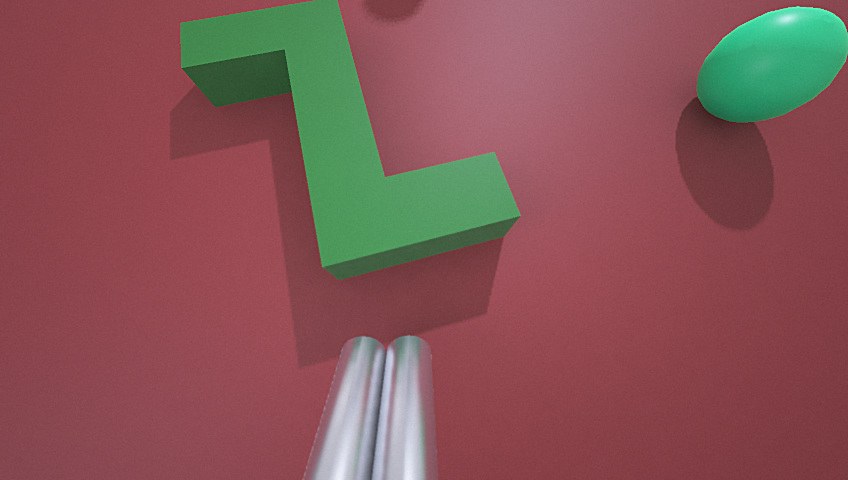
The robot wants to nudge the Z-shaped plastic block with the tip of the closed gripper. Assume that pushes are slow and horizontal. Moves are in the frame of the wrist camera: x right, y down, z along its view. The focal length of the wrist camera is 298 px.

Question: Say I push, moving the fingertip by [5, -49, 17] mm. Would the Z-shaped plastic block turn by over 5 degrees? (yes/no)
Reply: yes

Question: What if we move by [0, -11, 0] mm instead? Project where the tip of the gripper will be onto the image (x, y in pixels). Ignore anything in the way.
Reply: [386, 318]

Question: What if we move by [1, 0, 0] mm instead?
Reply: [389, 353]
